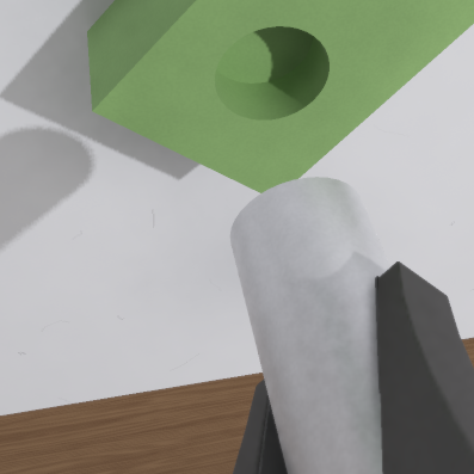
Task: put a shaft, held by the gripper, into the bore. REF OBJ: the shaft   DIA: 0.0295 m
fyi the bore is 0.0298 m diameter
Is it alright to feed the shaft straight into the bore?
No. Move the shaft 5.6 mm to the right and 4.4 mm nearer to the camera. Then push it straight in.
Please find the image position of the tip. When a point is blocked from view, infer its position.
[298, 225]
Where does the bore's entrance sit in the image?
[273, 75]
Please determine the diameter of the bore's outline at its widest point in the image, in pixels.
117
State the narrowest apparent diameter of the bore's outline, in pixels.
90
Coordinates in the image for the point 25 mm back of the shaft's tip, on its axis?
[331, 324]
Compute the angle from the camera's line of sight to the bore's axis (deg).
40
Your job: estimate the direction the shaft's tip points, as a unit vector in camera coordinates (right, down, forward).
[-0.30, -0.68, 0.67]
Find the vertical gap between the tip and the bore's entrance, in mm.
44.9
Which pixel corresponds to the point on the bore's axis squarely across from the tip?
[319, 204]
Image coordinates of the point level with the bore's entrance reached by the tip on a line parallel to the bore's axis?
[256, 94]
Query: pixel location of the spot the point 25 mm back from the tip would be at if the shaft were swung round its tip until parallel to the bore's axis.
[329, 323]
